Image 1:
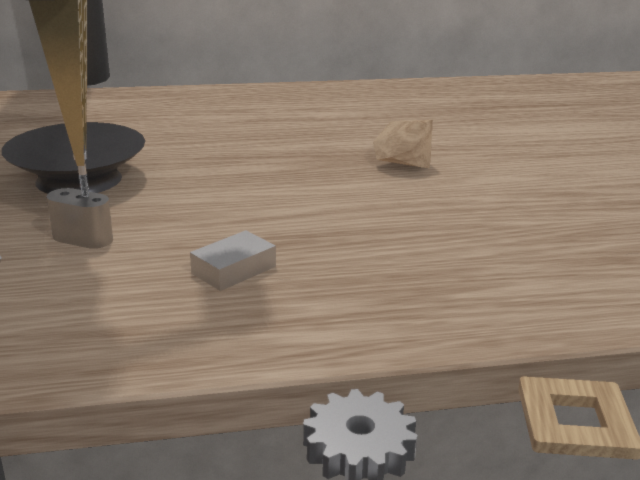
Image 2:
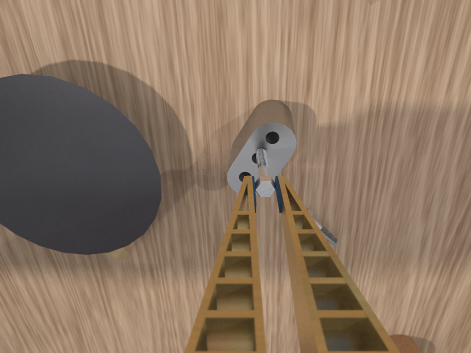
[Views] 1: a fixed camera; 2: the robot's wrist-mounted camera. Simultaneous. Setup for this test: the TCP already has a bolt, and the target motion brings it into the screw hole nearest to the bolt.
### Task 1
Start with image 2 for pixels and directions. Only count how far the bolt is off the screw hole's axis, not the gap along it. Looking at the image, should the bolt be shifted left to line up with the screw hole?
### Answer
Yes
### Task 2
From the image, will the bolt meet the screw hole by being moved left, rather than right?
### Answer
Yes
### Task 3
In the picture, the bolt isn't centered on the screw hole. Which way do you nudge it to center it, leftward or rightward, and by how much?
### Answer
Leftward, 1.3 mm
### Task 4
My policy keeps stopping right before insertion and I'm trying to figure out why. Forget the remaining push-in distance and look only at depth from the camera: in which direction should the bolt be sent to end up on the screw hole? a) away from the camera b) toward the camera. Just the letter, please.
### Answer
a
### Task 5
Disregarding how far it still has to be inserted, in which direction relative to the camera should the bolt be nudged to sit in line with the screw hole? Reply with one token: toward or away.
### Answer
away
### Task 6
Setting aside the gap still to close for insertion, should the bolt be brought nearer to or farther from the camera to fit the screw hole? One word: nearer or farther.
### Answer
farther
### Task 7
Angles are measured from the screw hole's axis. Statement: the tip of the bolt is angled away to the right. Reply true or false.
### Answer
false
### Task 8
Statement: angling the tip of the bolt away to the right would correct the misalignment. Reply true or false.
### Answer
true
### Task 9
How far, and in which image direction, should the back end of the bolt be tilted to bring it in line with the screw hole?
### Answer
4° to the left
